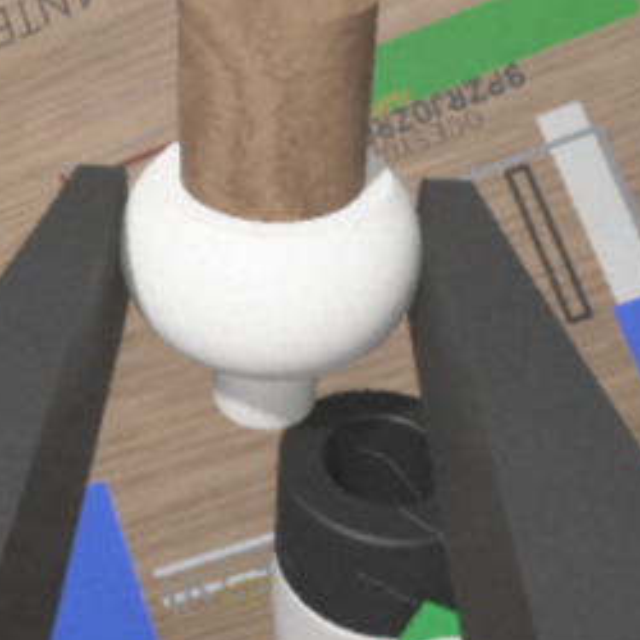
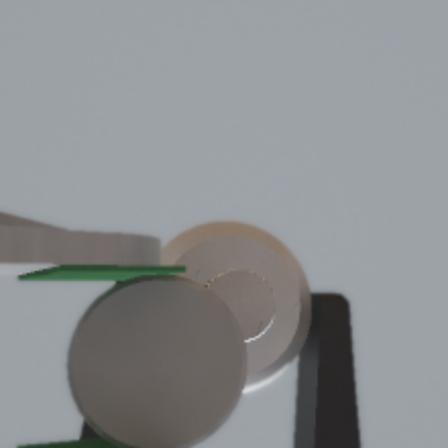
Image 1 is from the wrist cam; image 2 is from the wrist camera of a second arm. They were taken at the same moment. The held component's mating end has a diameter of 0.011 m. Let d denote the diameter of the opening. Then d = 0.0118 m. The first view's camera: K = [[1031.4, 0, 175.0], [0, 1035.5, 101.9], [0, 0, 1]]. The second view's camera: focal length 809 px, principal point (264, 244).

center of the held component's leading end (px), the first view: (263, 395)
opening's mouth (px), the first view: (383, 457)
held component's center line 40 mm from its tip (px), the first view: (275, 43)
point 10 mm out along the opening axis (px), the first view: (391, 376)
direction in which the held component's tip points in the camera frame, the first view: [0.01, 0.91, 0.42]
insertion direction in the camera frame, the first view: [0.01, 0.91, 0.42]
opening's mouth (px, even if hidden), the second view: (154, 354)
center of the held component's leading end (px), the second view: (239, 305)
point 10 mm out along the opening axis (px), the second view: (153, 351)
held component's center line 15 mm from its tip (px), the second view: (228, 306)
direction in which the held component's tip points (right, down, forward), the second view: [0.15, -0.09, -0.98]
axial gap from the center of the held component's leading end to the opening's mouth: 0.02 cm
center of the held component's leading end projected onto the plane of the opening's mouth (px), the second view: (239, 305)
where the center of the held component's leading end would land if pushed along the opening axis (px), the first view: (263, 396)
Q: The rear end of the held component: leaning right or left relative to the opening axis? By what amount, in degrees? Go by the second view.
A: 0 degrees
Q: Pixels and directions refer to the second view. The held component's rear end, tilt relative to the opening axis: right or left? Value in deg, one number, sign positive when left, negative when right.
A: 0
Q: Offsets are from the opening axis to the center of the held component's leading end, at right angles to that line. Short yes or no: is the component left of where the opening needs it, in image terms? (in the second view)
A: No
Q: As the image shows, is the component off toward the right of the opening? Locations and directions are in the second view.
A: Yes
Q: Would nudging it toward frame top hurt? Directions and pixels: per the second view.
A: Yes
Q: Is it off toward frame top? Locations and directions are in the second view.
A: Yes
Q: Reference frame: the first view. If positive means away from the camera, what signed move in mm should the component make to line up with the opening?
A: -6.9 mm
